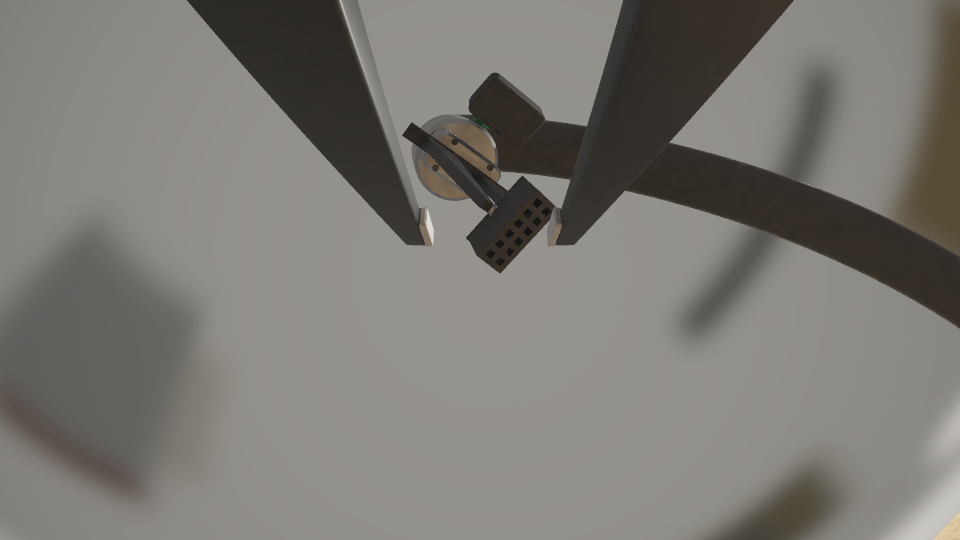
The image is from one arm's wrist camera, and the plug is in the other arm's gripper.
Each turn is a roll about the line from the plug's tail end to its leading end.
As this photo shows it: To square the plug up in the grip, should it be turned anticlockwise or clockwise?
anticlockwise
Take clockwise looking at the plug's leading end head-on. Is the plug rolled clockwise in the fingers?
yes
